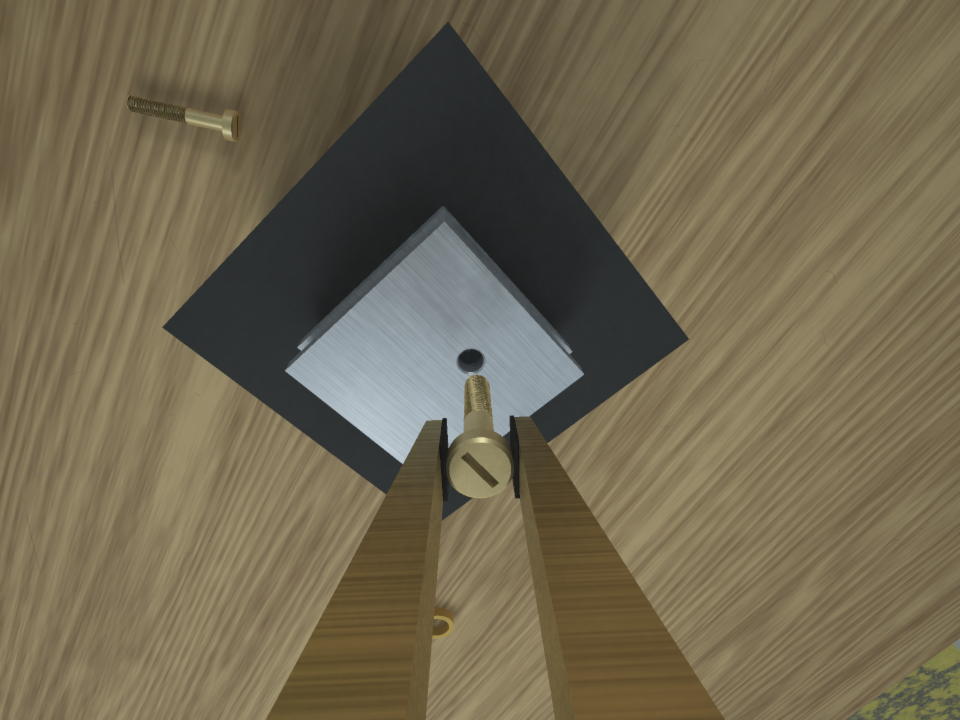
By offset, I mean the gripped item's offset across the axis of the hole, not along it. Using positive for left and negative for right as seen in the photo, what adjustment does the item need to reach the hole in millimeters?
+0.8 mm

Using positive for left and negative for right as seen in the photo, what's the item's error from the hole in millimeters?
-0.8 mm

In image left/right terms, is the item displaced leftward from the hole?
No

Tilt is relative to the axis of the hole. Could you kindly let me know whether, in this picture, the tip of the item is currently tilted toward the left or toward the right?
The tip is tilted toward the right.

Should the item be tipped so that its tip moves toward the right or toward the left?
Its tip should move toward the left.

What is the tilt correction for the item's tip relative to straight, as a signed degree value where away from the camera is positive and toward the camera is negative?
-9°

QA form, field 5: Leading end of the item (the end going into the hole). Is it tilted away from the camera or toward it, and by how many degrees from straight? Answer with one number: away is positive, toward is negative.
9°
